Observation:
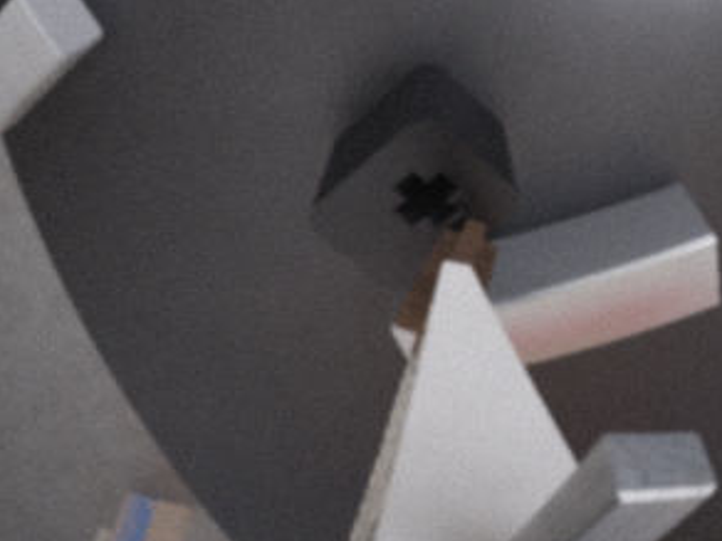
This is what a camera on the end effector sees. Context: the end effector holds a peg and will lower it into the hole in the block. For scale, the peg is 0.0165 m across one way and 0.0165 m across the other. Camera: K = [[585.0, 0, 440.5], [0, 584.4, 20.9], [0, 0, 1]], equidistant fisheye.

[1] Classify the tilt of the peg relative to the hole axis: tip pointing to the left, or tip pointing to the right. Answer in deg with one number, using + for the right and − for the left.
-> 10
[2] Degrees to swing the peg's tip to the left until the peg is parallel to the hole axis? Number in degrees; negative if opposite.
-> 10
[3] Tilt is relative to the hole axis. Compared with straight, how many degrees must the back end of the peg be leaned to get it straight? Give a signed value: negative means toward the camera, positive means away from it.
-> +19°
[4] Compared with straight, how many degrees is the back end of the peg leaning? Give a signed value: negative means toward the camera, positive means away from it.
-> -19°
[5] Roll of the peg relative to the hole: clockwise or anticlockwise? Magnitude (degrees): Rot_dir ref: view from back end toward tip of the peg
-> 31° anticlockwise
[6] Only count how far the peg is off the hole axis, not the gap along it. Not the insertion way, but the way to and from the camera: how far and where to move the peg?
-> 14.4 mm closer to the camera
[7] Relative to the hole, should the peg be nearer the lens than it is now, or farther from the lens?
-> Nearer
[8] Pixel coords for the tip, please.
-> x=469, y=246
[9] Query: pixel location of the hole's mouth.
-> x=426, y=202
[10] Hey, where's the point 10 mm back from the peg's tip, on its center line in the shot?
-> x=464, y=258
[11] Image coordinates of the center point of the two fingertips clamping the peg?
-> x=440, y=305
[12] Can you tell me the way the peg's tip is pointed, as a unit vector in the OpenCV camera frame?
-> [0.18, 0.04, 0.98]
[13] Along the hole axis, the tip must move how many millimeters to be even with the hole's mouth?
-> 3.1 mm
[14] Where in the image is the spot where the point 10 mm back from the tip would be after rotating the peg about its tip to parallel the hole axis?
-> x=471, y=268
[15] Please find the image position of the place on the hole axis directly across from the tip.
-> x=426, y=208
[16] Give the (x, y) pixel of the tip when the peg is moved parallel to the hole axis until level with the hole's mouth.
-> x=469, y=240
